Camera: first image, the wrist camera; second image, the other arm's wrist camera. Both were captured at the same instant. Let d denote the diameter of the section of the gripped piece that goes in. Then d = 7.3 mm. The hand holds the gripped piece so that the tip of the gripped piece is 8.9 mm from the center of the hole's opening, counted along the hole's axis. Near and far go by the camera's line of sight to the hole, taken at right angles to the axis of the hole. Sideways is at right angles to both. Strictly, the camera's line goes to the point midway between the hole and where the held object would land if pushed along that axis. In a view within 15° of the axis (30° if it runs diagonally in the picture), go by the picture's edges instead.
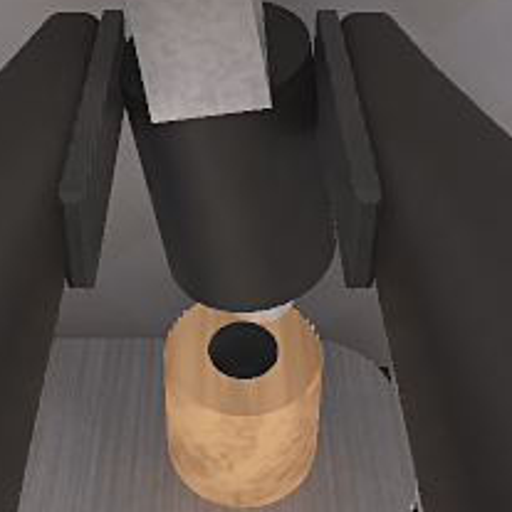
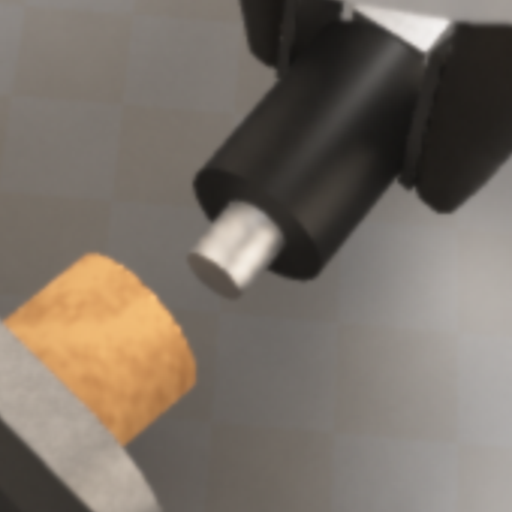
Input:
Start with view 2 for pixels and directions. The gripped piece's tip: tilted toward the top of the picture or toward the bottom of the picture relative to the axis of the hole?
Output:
down

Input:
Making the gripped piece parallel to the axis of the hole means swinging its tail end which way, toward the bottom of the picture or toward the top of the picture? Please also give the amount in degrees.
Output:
down, 9°

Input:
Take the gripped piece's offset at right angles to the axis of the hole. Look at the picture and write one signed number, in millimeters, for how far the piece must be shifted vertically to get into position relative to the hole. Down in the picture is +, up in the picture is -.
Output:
-1.4 mm

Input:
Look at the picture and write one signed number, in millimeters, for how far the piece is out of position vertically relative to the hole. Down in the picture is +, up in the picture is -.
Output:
+1.4 mm

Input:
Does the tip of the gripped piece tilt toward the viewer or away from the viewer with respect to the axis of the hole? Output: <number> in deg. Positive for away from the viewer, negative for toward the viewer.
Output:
-1

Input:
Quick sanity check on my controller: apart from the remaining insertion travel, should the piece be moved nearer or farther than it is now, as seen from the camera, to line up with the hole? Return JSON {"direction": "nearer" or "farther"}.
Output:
{"direction": "farther"}

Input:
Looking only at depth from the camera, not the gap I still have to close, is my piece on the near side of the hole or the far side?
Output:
It's on the near side.

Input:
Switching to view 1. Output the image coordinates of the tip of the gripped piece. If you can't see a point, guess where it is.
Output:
(261, 295)

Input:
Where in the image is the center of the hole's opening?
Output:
(243, 349)

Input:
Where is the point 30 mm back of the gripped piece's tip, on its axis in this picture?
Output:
(214, 60)

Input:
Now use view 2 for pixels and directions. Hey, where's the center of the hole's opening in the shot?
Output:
(140, 319)

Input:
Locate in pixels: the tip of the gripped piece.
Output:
(213, 276)

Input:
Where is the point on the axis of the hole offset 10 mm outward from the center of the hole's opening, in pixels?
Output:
(209, 262)

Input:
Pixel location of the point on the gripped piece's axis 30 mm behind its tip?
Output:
(374, 84)

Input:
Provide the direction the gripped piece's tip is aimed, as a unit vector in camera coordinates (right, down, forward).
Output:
[-0.60, 0.69, -0.40]

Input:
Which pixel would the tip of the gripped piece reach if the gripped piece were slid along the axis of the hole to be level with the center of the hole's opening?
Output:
(152, 328)

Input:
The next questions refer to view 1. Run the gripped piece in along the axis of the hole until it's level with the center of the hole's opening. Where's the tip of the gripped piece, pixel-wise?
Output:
(259, 354)
